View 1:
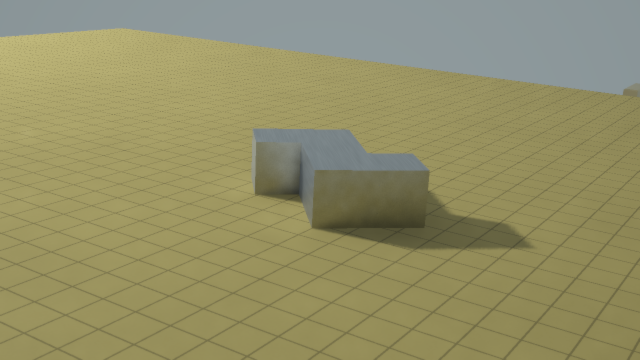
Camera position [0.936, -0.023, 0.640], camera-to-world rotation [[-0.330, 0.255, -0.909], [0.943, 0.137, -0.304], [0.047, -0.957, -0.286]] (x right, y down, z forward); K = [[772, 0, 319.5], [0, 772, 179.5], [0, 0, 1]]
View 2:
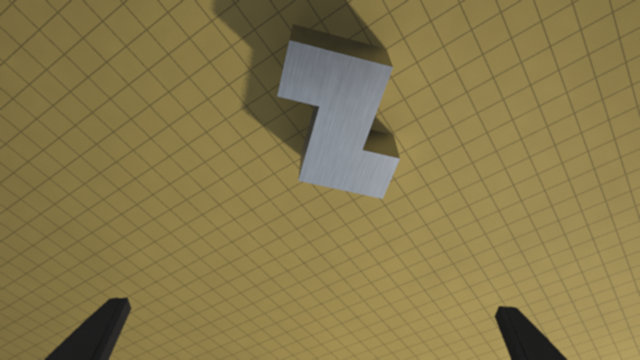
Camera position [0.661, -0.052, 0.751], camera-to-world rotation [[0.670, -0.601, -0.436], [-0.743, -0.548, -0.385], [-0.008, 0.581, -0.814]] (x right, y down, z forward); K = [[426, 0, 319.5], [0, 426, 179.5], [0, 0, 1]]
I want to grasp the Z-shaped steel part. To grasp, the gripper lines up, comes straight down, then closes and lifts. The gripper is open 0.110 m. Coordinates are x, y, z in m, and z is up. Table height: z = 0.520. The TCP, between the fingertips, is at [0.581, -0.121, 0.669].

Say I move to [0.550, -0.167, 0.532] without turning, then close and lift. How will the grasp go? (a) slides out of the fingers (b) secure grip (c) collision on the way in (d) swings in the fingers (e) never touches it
a
